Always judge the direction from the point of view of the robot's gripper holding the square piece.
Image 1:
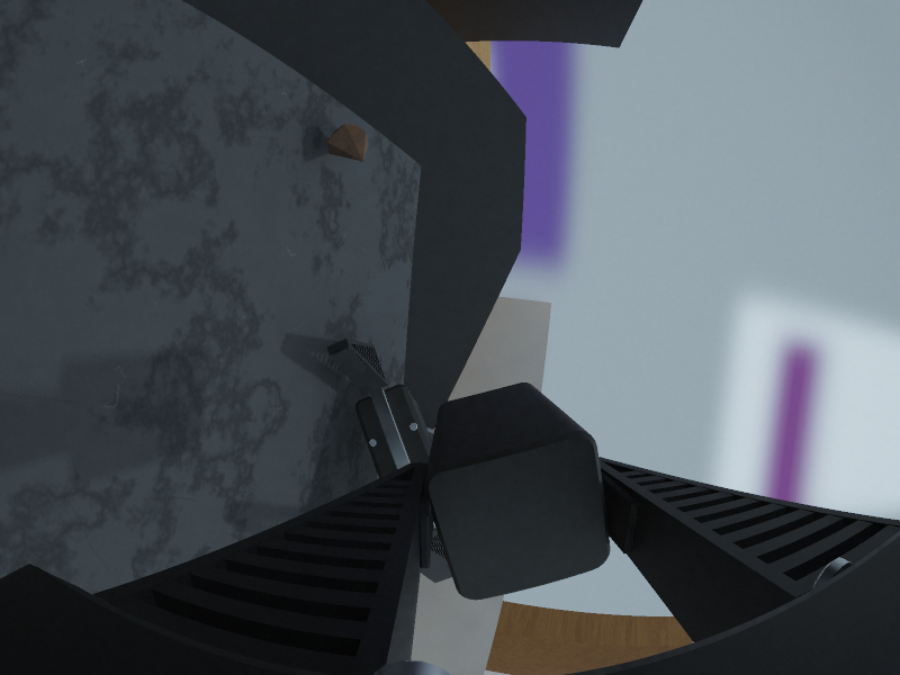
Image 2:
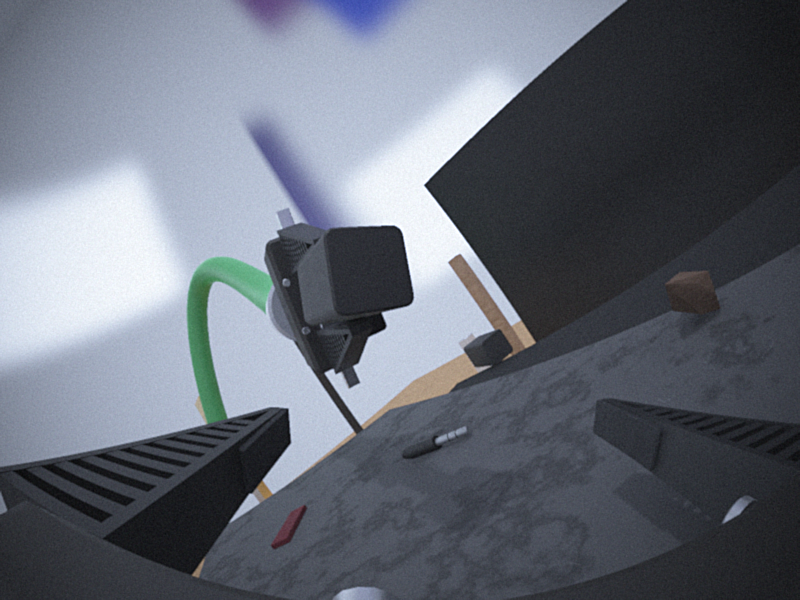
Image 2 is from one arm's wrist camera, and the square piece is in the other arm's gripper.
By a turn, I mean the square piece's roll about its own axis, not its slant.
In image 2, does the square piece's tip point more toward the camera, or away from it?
Toward
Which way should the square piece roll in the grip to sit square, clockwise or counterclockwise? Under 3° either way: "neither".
Clockwise
